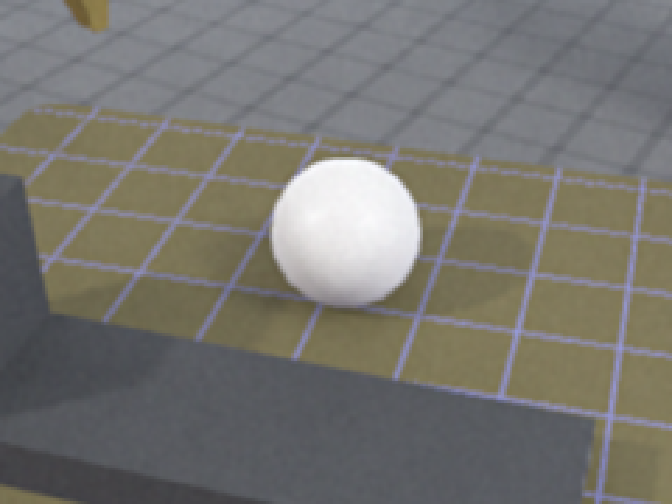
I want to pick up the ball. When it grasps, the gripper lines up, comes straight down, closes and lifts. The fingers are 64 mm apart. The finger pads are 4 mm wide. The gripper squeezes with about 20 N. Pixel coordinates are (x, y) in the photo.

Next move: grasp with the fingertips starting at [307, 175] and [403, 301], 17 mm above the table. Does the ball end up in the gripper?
Yes
